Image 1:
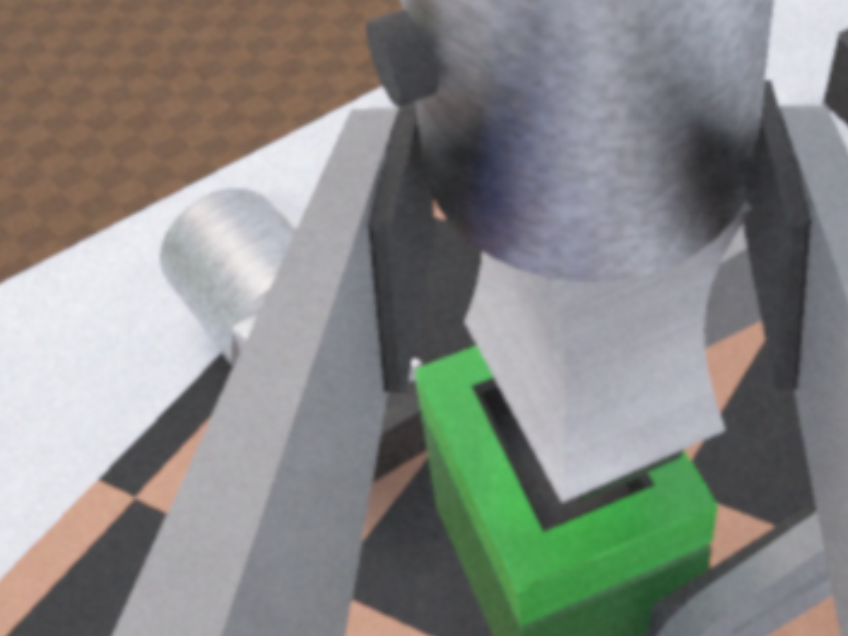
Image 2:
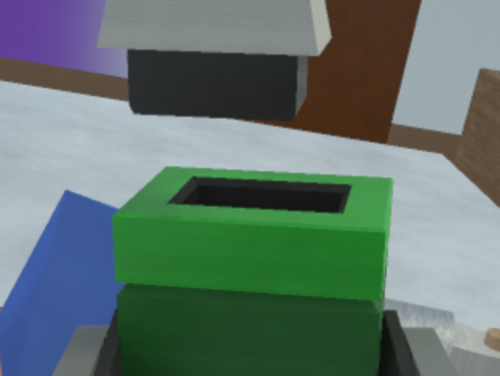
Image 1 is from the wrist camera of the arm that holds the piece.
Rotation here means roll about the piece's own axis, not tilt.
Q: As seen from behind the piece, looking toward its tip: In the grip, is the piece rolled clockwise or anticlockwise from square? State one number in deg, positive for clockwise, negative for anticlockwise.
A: -26

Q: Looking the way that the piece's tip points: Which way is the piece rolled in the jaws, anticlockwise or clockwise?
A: Anticlockwise

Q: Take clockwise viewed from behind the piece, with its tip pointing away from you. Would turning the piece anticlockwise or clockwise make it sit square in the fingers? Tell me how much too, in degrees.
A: 26 degrees clockwise

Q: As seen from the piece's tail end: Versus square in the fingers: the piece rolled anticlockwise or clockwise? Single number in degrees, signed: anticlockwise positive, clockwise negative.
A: 26
